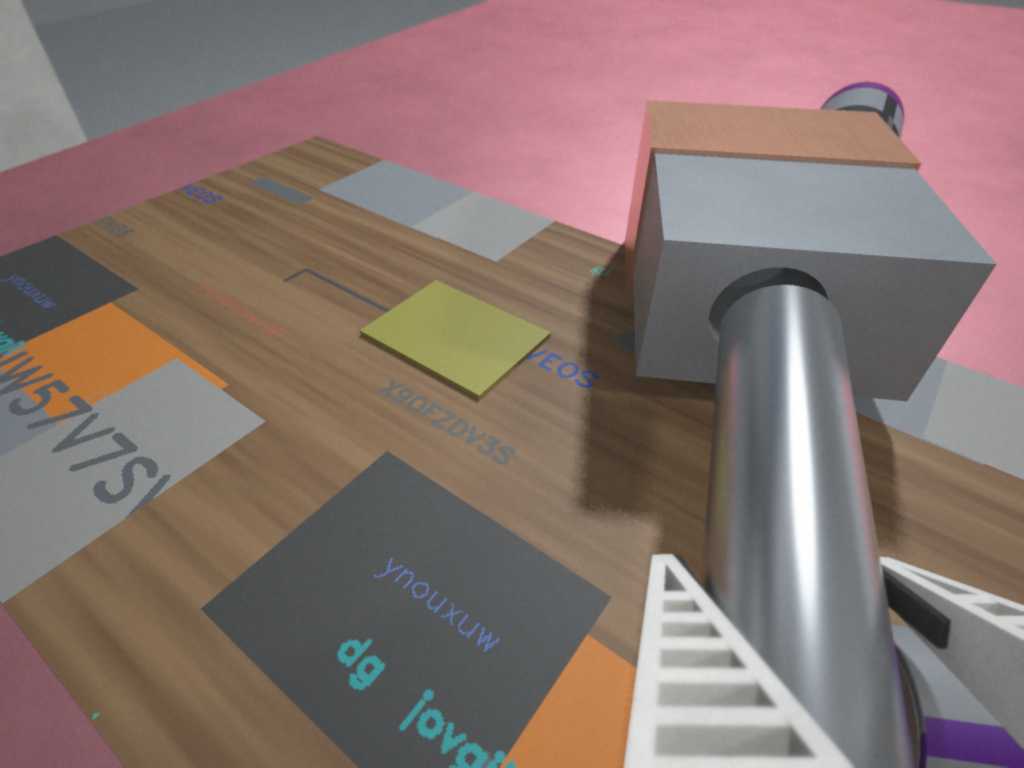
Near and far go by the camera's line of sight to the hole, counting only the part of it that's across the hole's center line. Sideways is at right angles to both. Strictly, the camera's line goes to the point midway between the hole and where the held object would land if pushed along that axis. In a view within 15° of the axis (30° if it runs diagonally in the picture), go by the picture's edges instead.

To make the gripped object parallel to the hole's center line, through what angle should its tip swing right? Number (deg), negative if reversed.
-8.1
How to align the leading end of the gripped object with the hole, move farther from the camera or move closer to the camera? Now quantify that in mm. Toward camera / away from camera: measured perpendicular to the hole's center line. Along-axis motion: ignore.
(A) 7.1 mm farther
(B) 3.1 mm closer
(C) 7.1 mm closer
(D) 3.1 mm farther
D
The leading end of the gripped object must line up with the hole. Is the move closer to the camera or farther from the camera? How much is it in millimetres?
farther, 3.1 mm
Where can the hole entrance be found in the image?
(767, 315)
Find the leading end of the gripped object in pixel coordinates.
(777, 328)
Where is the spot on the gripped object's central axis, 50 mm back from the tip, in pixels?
(783, 468)
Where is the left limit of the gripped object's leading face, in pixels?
(729, 338)
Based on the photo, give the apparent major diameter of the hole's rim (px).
122 px
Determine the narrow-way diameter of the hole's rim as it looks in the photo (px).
87 px
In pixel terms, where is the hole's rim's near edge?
(753, 271)
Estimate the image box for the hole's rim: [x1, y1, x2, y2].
[709, 267, 828, 358]
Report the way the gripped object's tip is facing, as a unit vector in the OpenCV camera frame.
[0.29, -0.66, 0.70]
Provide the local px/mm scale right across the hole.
3.8
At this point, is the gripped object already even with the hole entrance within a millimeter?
no
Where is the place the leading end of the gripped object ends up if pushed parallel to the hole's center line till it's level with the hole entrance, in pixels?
(770, 305)
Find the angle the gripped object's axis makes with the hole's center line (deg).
9.1°
